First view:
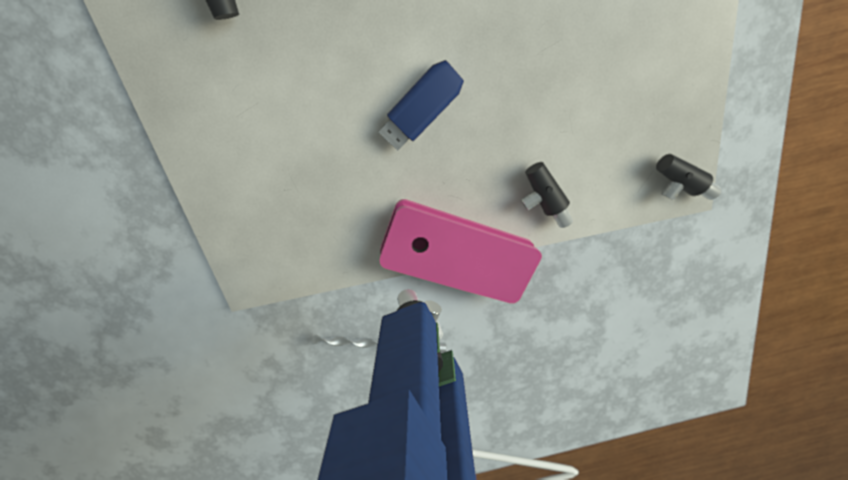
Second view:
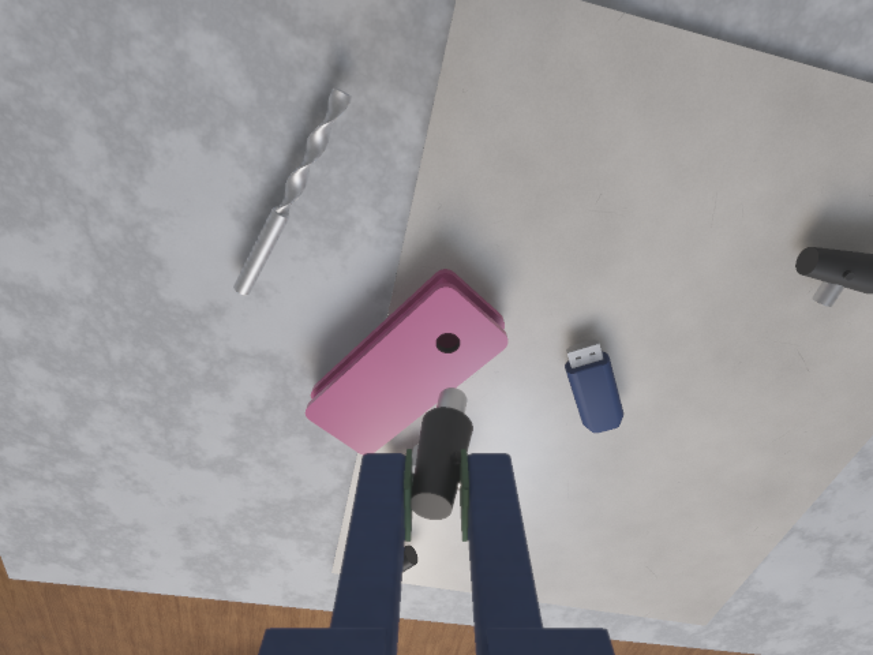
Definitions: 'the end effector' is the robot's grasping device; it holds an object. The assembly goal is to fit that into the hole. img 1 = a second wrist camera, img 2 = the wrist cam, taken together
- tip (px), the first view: (406, 296)
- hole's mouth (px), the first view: (420, 245)
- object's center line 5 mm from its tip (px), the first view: (408, 303)
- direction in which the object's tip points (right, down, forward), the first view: [-0.23, -0.49, 0.84]
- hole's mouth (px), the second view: (448, 343)
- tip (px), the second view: (453, 397)
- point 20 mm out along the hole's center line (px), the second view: (448, 372)
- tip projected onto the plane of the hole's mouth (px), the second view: (449, 320)
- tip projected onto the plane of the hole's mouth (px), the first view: (402, 251)
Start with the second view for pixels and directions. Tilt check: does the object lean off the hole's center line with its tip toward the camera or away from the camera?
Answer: toward
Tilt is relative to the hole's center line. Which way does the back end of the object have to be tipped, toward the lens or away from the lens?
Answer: Toward the lens
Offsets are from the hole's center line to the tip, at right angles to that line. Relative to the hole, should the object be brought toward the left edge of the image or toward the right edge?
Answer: It should be brought toward the left edge.
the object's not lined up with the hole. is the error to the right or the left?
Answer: to the right
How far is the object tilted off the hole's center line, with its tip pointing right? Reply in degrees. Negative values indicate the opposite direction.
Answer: 10
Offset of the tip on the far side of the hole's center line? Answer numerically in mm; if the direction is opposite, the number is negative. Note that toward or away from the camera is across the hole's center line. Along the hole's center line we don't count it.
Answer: -10.8
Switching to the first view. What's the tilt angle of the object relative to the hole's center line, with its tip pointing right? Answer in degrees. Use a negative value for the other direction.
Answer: -7
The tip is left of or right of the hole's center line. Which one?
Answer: left
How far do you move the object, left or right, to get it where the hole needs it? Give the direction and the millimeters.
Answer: 10.6 mm right
